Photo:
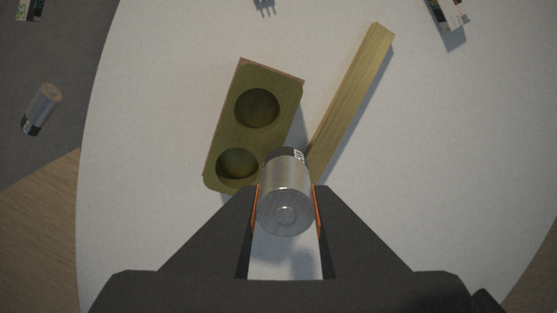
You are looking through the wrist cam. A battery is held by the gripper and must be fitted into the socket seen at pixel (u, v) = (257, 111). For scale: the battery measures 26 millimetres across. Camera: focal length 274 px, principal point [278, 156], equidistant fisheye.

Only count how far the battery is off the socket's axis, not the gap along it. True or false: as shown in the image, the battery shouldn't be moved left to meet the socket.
False
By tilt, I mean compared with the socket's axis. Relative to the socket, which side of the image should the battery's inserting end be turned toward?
Left
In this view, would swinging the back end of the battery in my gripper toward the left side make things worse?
Yes
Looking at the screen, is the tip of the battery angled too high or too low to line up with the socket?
Too high
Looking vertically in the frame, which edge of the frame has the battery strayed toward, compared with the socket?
The bottom edge
